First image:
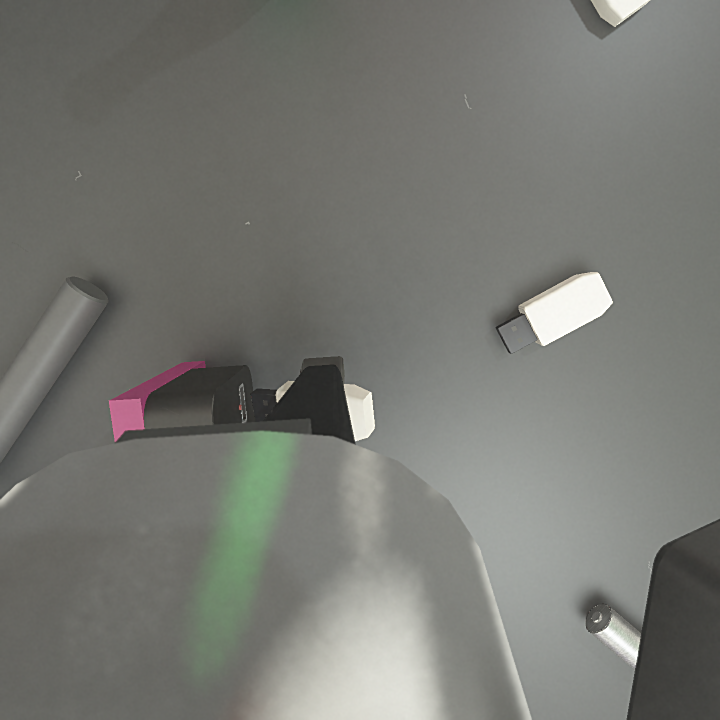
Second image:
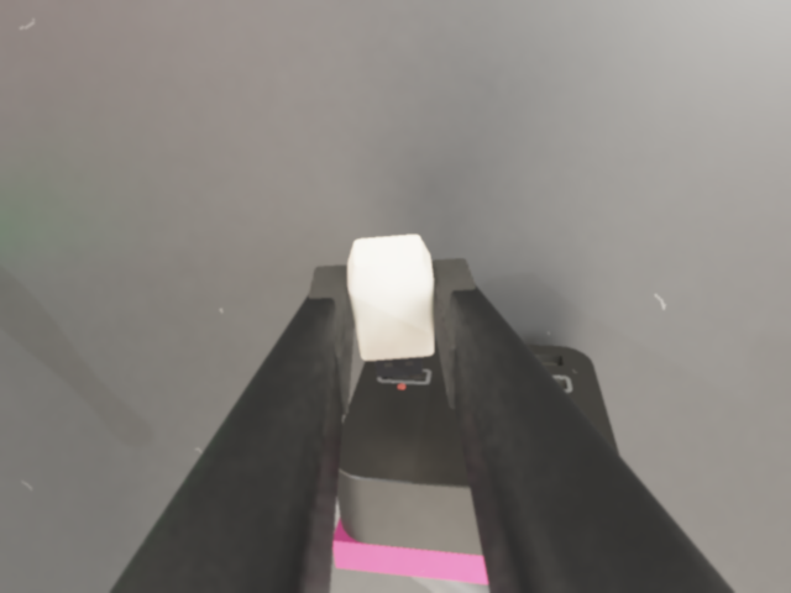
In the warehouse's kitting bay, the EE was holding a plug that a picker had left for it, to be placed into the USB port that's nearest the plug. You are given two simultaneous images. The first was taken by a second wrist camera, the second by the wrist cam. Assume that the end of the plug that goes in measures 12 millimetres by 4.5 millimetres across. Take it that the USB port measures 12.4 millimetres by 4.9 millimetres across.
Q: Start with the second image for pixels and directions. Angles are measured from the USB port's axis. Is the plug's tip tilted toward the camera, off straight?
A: No.
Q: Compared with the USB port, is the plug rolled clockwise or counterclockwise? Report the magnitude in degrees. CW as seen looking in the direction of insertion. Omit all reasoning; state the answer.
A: 11° counterclockwise
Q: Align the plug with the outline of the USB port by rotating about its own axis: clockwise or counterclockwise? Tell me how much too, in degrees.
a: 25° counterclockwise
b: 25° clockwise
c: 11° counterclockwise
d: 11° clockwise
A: d
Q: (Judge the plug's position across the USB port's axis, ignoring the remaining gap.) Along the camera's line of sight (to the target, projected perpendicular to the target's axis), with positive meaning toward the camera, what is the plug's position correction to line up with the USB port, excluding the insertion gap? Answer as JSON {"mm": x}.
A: {"mm": -5.5}
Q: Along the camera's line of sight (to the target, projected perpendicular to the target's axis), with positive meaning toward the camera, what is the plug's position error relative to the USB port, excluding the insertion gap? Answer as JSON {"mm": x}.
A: {"mm": 5.5}
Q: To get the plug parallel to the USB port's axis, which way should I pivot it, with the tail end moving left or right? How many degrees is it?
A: 1° right
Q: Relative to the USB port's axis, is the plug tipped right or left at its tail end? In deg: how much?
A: 1° left
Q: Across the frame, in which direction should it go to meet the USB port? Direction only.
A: right
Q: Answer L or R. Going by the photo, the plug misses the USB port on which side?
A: L
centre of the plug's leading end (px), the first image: (256, 405)
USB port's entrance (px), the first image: (243, 403)
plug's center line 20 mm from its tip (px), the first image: (305, 409)
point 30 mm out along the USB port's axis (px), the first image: (323, 398)
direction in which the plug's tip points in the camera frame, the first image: [-0.93, -0.04, 0.38]
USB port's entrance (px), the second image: (404, 375)
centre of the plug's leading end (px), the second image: (399, 369)
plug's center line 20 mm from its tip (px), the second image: (394, 322)
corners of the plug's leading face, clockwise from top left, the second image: (376, 364), (421, 360), (423, 374), (377, 378)
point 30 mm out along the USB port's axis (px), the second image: (399, 278)
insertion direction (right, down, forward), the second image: [0.05, 0.89, 0.46]
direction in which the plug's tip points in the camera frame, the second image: [0.06, 0.66, 0.75]
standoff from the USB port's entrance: 6.0 mm
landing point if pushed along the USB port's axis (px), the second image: (400, 387)
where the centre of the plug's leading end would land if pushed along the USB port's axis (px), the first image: (239, 406)
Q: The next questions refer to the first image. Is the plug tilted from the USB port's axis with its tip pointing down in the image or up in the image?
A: up
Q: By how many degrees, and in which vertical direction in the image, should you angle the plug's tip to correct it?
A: 7° down
